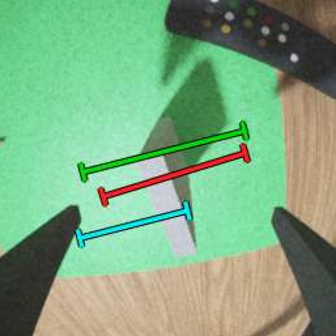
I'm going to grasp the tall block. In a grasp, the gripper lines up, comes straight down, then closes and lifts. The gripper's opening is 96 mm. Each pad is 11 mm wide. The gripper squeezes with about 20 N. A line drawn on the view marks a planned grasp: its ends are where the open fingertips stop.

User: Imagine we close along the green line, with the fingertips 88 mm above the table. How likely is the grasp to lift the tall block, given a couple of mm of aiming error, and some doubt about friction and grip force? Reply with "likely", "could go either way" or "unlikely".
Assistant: likely
